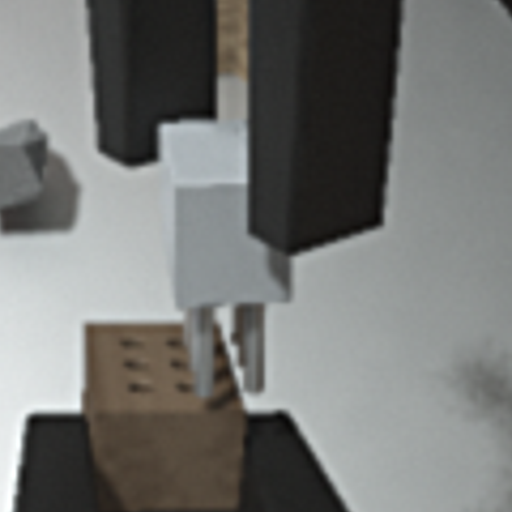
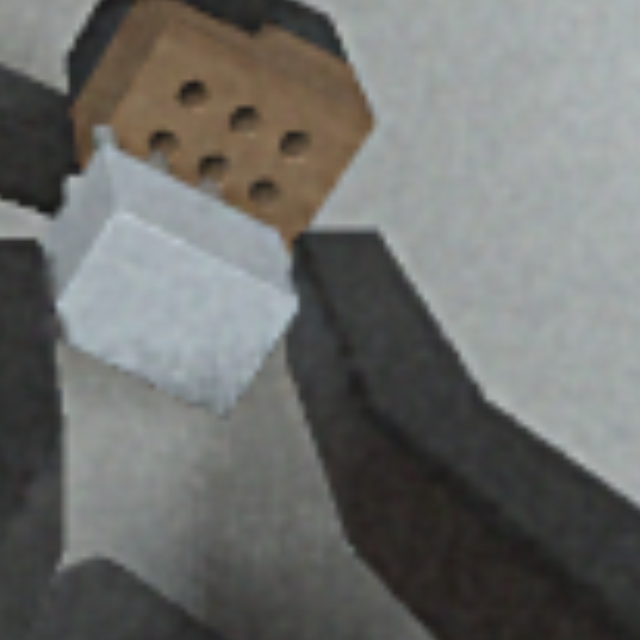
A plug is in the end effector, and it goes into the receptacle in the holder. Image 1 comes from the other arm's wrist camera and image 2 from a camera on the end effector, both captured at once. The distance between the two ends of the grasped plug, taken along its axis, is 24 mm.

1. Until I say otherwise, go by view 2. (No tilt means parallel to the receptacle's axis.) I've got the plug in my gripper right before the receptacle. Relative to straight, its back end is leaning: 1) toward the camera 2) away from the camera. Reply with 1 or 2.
1

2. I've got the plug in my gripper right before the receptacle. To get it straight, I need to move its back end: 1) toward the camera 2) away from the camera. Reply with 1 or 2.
2

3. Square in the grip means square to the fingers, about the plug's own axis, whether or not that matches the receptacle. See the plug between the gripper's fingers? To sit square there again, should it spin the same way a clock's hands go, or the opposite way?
It should spin the opposite way to a clock's hands, by 30°.

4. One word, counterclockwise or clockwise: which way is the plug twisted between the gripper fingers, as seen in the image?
clockwise
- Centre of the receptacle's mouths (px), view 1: [161, 363]
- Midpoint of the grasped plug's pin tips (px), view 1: [222, 366]
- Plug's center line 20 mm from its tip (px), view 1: [223, 188]
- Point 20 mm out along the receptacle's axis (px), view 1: [170, 189]
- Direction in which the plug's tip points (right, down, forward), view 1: [0.05, 0.92, 0.40]
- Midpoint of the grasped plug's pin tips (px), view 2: [141, 187]
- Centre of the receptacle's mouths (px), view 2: [229, 146]
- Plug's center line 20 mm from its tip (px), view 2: [167, 293]
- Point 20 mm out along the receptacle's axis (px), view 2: [262, 262]
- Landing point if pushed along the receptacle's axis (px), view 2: [138, 173]
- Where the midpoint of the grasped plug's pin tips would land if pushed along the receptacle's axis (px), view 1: [221, 388]
